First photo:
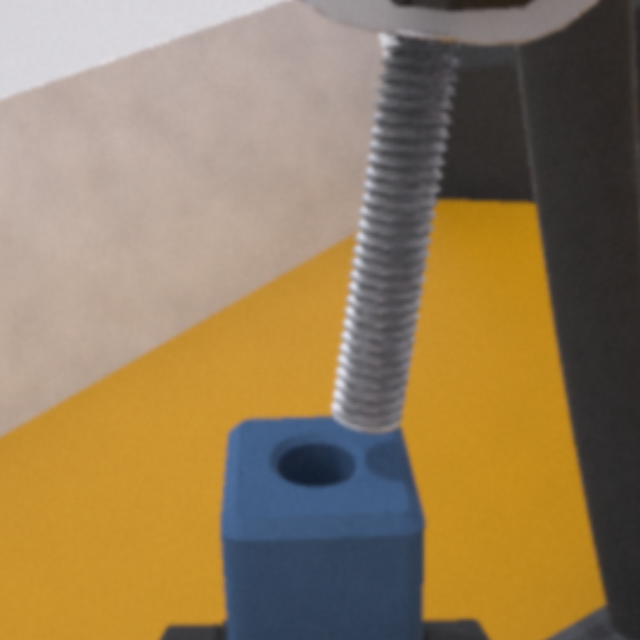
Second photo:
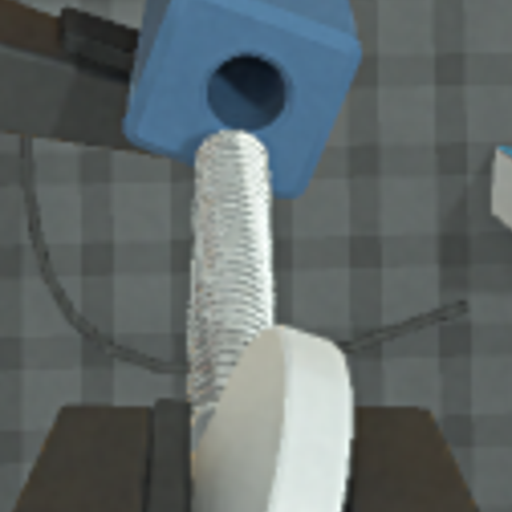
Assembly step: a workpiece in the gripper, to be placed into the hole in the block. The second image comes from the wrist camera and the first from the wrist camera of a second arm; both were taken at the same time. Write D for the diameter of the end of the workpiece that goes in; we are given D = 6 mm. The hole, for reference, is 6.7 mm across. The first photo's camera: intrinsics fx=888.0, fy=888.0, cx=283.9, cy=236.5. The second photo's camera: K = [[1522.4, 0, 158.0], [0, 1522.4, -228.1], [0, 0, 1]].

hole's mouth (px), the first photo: (316, 458)
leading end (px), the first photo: (366, 417)
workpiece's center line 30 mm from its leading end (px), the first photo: (421, 49)
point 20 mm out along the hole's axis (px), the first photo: (310, 232)
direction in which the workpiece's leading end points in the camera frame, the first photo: [-0.11, 0.95, 0.28]
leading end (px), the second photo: (232, 159)
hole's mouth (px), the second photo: (246, 96)
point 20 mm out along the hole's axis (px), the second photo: (249, 203)
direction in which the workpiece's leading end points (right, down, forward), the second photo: [0.05, -0.32, 0.95]
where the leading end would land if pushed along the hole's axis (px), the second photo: (232, 141)
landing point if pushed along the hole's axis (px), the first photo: (366, 454)
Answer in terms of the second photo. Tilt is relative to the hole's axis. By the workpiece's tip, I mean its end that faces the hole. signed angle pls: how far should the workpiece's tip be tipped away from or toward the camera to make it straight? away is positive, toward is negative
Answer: +9°
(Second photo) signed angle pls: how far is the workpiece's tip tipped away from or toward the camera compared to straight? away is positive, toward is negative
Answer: -9°
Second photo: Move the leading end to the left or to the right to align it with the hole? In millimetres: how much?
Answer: right, 1.3 mm
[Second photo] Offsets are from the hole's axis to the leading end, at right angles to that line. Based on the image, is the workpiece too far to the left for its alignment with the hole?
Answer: Yes
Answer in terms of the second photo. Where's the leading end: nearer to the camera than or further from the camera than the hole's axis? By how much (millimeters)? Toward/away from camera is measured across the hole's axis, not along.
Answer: further, 4.0 mm
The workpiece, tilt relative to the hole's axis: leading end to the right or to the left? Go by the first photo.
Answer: left
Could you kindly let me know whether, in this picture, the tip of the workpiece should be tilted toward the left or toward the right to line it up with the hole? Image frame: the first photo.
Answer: The tip should be tilted toward the right.
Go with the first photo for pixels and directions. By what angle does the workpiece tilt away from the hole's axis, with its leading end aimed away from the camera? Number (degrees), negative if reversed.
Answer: -4
